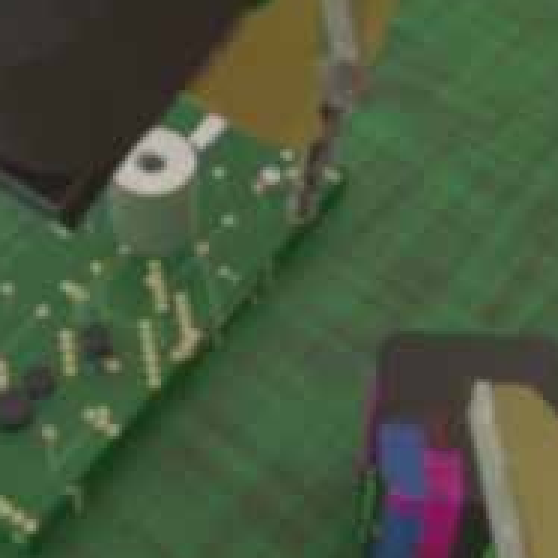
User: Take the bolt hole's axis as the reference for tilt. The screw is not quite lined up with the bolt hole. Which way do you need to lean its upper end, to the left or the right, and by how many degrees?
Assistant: To the left, 12°

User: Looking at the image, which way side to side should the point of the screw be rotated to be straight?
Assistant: Right

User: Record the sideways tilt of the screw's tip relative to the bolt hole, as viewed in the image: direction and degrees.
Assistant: Left, 12°

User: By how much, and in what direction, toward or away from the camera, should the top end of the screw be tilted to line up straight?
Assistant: 17° toward the camera

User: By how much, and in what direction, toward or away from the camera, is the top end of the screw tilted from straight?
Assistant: 17° away from the camera

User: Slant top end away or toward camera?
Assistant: toward

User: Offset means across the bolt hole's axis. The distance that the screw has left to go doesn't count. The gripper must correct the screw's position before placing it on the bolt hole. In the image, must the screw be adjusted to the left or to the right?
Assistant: To the left

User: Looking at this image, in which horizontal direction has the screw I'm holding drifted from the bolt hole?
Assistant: To the right.

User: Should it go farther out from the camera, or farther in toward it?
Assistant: Farther out from the camera, 19.2 mm.
